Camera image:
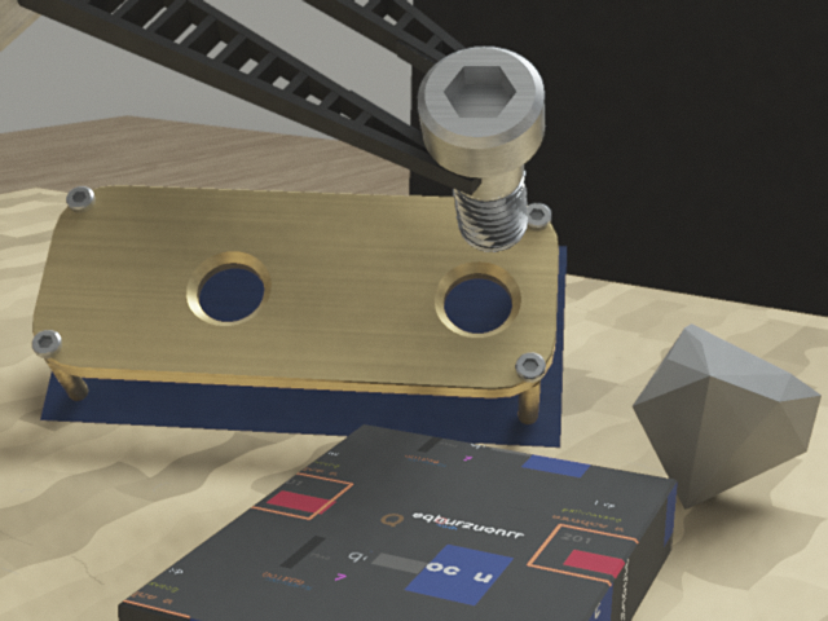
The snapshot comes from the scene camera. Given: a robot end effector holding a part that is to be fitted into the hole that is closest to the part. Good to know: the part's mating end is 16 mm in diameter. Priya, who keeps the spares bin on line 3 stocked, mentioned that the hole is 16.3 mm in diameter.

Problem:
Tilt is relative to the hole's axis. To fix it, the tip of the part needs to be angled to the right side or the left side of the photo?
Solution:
It needs to be angled to the left side.

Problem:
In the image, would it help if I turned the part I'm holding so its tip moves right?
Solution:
No

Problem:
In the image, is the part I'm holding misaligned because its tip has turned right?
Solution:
Yes

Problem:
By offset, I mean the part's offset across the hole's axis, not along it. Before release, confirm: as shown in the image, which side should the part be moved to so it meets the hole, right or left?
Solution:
Left

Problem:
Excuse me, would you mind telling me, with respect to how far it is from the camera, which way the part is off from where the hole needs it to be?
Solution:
Too far from the camera

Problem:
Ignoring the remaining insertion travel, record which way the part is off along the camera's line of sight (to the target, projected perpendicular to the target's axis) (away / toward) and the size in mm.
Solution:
Away, 10 mm
